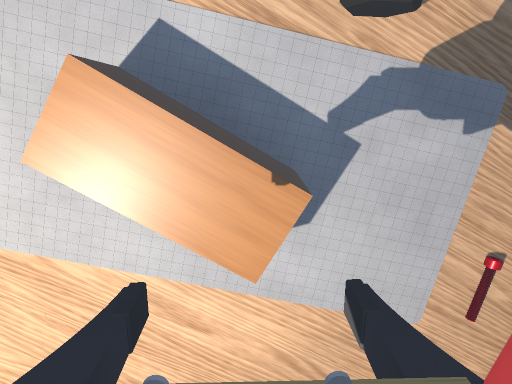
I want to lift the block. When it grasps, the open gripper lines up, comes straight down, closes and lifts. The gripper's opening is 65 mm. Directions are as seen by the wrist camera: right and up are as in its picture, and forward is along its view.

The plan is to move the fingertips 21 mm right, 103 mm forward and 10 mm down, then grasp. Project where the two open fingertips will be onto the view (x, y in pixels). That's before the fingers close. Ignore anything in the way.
[233, 264] and [337, 263]

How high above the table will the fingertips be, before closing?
59 mm

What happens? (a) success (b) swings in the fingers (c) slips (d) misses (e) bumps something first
e

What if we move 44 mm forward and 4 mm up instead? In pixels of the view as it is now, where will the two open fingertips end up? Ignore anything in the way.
[177, 260] and [320, 258]

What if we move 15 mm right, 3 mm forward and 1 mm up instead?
[196, 293] and [387, 290]

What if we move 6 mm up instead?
[149, 279] and [345, 277]

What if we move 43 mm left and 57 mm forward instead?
[95, 264] and [228, 262]

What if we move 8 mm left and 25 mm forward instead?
[147, 280] and [309, 277]

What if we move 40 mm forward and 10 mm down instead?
[175, 295] and [322, 292]
